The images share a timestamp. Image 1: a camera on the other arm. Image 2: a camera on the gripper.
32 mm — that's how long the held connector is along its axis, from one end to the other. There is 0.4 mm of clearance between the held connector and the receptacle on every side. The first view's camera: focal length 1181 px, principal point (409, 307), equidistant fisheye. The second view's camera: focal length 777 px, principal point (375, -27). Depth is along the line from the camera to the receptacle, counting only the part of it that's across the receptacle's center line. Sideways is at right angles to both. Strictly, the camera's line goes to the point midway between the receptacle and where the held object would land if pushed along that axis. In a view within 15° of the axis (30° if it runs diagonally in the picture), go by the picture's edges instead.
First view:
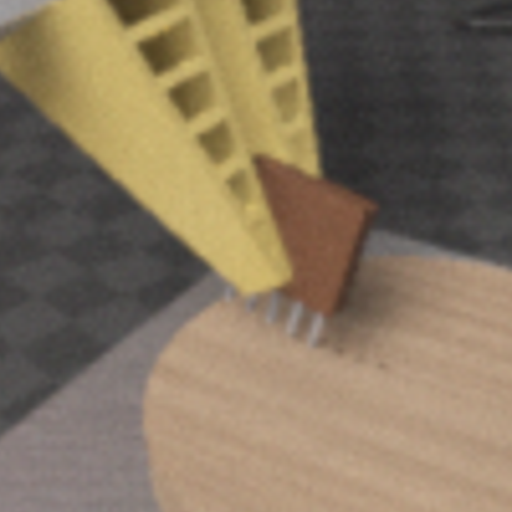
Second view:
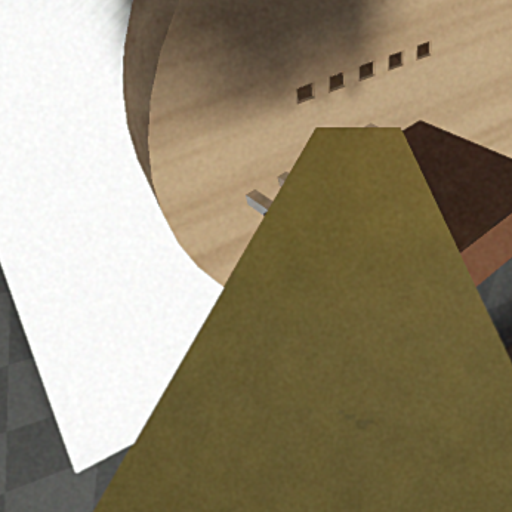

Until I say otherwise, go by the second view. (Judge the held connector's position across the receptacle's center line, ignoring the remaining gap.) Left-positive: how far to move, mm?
-14.2 mm
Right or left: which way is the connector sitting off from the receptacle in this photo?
left
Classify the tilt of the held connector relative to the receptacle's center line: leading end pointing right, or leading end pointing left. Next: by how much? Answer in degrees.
left, 17°
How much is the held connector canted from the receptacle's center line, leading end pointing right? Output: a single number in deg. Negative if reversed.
-17
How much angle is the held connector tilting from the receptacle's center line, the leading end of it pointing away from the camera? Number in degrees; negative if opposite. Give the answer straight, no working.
7
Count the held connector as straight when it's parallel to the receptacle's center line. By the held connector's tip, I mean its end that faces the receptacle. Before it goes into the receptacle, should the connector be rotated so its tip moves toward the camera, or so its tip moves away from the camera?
It should be rotated so its tip moves toward the camera.
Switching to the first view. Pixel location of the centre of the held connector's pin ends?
(270, 321)
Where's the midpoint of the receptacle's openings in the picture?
(341, 350)
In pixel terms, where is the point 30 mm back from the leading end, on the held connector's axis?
(311, 187)
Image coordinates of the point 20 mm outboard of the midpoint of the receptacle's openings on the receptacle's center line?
(340, 266)
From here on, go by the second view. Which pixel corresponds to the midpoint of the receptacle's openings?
(367, 70)
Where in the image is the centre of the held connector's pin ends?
(312, 161)
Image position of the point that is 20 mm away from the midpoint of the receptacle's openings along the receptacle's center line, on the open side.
(445, 152)
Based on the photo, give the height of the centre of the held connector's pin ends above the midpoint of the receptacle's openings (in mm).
6.5 mm
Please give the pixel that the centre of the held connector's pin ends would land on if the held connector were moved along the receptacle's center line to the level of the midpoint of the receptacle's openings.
(292, 134)
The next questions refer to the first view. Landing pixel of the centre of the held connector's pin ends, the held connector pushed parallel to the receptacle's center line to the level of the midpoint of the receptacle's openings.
(271, 348)
